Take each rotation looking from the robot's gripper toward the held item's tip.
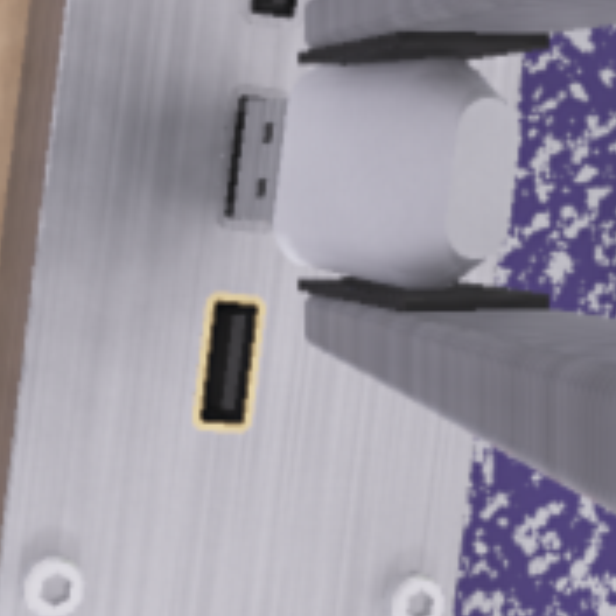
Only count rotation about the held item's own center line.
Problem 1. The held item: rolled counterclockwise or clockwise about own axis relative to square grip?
Clockwise

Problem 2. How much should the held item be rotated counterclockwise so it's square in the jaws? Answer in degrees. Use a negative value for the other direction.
6
